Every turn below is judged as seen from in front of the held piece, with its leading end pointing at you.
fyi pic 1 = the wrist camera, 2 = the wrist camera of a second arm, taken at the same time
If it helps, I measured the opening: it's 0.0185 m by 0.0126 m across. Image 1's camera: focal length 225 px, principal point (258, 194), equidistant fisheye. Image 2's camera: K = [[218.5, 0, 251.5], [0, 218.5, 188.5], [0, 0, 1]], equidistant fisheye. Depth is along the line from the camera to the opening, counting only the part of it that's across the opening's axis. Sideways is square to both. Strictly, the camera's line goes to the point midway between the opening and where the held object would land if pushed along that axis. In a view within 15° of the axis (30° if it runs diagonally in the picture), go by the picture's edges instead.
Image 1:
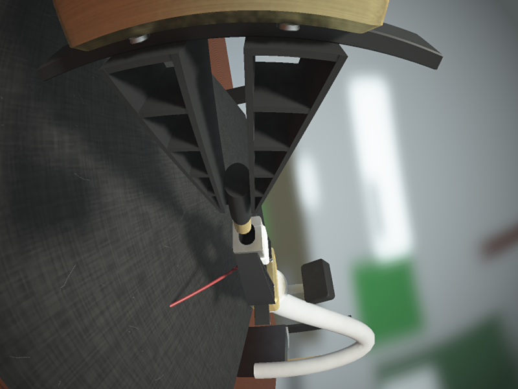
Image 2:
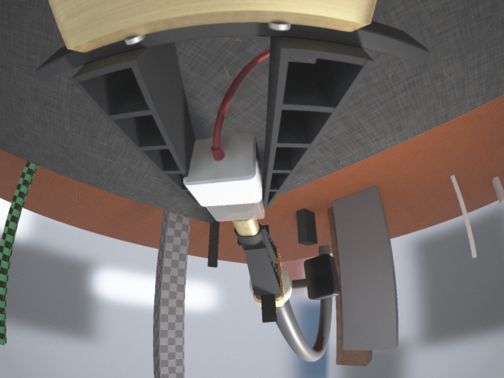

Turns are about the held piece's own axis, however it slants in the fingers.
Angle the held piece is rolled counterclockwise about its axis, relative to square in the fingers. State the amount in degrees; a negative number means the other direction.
-4.5
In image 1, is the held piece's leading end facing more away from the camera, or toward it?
away
